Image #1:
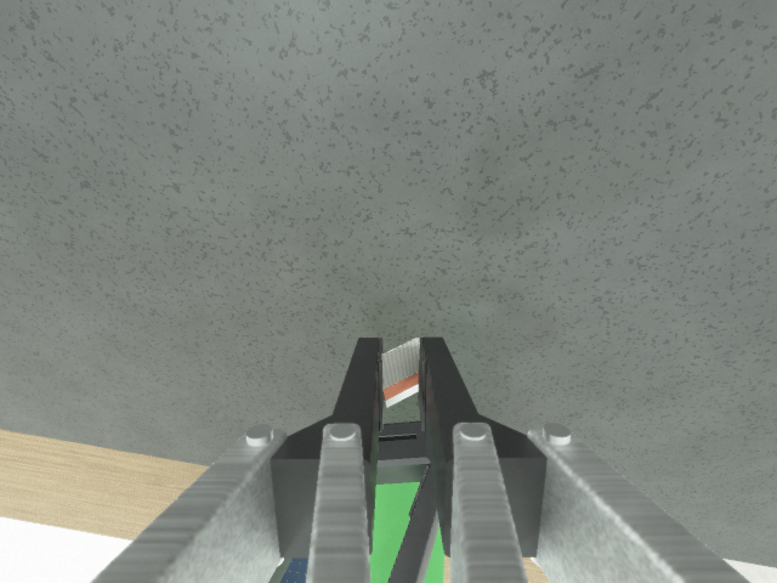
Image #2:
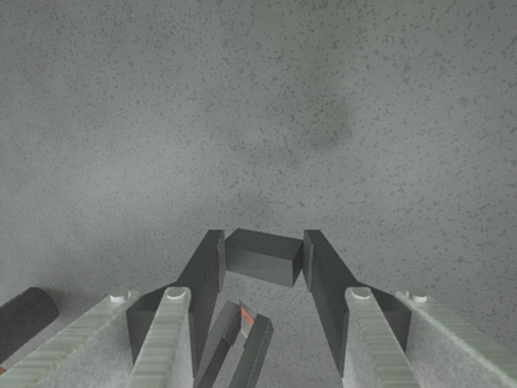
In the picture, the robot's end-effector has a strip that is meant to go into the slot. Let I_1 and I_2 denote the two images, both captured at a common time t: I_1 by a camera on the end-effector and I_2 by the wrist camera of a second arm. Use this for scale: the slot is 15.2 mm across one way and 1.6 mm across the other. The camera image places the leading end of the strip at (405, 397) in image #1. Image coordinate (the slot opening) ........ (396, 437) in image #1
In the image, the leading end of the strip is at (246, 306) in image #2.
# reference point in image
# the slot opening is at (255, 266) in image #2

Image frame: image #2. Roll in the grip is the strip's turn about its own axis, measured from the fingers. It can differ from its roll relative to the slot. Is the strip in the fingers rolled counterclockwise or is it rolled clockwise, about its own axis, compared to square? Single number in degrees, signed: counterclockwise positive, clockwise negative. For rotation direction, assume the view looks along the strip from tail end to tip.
27
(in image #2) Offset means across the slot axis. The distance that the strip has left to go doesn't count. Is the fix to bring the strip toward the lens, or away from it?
Toward the lens, 2 mm.
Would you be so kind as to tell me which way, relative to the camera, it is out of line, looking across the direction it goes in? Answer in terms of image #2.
Away from the camera
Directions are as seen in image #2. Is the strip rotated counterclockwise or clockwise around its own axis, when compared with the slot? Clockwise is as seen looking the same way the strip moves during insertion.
counterclockwise
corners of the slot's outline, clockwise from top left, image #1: (376, 437), (416, 434), (416, 438), (376, 441)
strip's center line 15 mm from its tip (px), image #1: (401, 369)
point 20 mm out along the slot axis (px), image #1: (388, 408)
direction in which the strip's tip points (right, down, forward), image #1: [0.12, 0.74, 0.66]
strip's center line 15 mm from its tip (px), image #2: (247, 326)
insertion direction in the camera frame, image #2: [-0.07, -0.93, -0.37]
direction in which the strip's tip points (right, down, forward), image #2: [-0.03, -0.93, -0.36]
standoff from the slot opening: 28 mm
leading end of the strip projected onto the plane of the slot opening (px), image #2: (241, 264)
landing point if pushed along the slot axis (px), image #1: (414, 440)
